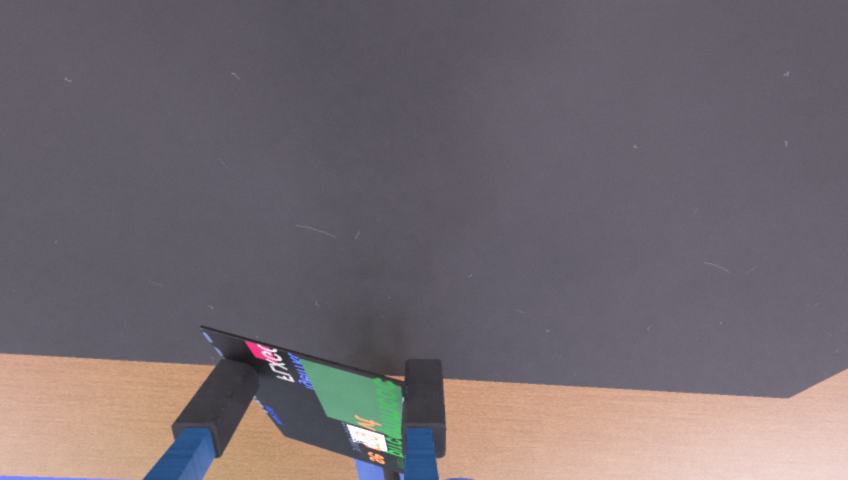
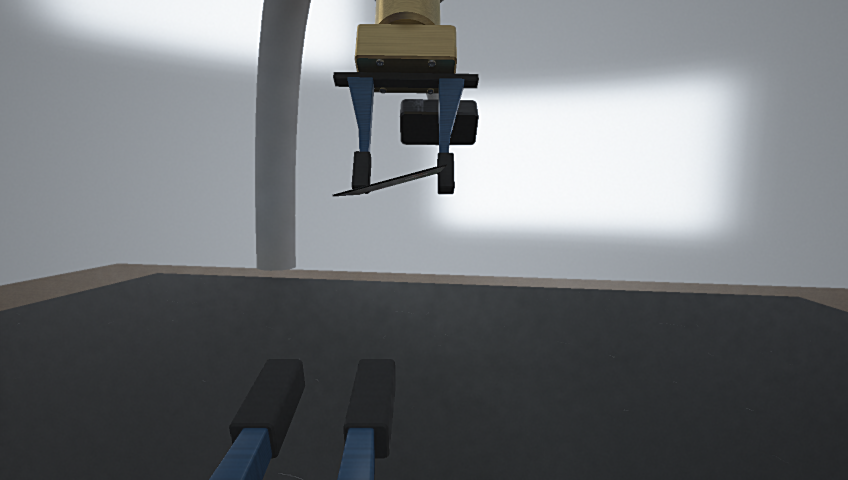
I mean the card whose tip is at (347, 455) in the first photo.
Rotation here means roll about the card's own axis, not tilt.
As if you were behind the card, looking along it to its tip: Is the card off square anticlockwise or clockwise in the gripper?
Clockwise
